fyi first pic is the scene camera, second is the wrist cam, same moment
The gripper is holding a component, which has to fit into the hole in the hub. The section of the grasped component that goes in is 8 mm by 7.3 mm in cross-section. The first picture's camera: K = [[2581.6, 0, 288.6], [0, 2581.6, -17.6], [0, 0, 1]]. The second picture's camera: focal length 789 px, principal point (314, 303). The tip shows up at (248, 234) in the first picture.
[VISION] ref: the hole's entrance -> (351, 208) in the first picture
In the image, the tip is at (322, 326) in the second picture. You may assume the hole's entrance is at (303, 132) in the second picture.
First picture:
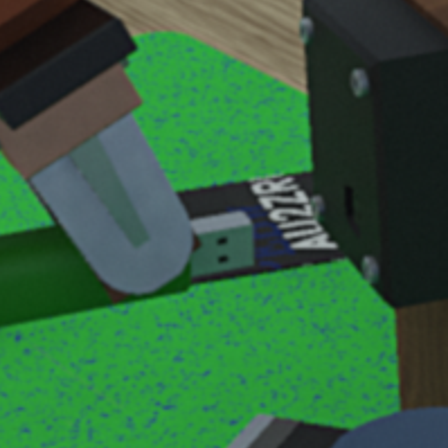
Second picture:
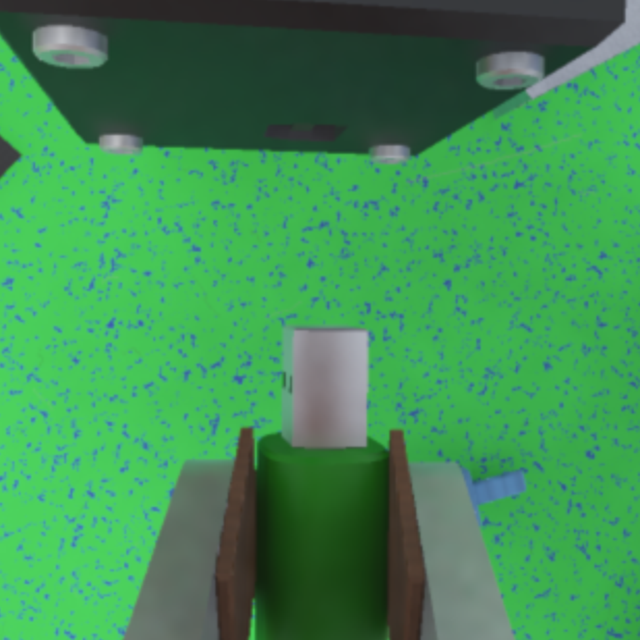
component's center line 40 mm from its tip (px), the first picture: (22, 276)
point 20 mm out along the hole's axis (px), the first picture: (243, 228)
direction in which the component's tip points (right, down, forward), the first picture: [0.95, -0.15, 0.27]
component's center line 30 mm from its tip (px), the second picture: (319, 615)
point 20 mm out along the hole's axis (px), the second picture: (301, 328)
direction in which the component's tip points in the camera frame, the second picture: [0.01, -1.00, -0.02]
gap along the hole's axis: 19.8 mm
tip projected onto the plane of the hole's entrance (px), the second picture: (324, 134)
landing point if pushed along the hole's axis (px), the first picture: (355, 215)
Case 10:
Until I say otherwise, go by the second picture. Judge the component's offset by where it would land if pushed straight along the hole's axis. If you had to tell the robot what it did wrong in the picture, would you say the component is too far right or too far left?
I'd say it's too far right.
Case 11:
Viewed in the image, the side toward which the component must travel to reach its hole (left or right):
Left
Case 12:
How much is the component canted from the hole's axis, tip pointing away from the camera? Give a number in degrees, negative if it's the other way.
0
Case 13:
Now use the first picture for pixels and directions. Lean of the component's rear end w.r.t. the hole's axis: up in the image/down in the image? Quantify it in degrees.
0°
